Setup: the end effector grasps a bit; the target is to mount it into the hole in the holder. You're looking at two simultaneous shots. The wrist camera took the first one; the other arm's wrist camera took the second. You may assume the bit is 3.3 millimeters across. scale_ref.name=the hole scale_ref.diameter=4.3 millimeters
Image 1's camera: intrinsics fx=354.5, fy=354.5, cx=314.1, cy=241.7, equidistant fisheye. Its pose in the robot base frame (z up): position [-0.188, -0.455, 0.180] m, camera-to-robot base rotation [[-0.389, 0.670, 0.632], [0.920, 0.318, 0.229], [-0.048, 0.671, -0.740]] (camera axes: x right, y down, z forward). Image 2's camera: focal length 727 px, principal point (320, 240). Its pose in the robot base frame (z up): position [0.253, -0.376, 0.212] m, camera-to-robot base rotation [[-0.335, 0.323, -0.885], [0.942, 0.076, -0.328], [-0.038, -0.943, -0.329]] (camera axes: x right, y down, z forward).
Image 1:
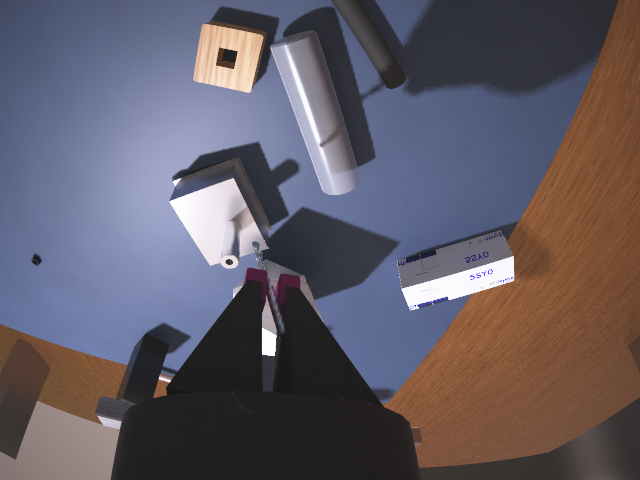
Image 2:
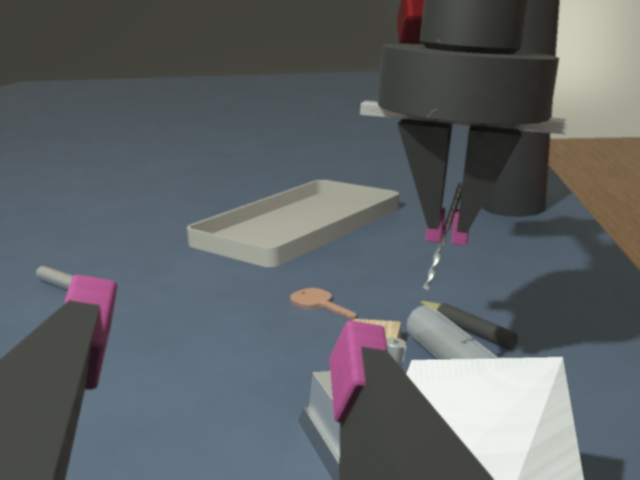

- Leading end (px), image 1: (255, 242)
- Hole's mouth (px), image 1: (229, 262)
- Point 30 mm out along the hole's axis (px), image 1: (224, 305)
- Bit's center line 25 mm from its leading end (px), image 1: (265, 277)
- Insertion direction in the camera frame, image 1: [-0.10, -0.64, 0.77]
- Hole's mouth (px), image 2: (395, 341)
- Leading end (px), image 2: (426, 288)
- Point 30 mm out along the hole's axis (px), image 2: (404, 282)
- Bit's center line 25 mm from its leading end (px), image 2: (442, 241)
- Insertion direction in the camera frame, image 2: [-0.11, 0.95, 0.28]
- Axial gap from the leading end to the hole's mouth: 18.2 mm
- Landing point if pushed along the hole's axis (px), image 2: (420, 322)
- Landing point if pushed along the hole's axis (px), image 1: (256, 218)

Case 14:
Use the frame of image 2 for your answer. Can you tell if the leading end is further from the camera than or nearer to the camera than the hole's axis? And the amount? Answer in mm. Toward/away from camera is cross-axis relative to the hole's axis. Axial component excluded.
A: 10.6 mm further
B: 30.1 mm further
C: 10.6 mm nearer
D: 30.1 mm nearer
B

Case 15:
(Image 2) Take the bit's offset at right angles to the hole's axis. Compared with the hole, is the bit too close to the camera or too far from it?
Too far

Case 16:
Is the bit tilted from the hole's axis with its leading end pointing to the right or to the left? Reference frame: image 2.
Left

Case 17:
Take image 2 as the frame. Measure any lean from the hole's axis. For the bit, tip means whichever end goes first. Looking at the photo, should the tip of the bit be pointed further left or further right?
It should be pointed further right.

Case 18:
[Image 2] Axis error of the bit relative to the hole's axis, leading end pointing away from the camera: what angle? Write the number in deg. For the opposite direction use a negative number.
-8

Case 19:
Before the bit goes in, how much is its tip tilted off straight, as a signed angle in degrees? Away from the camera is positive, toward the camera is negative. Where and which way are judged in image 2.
-8°
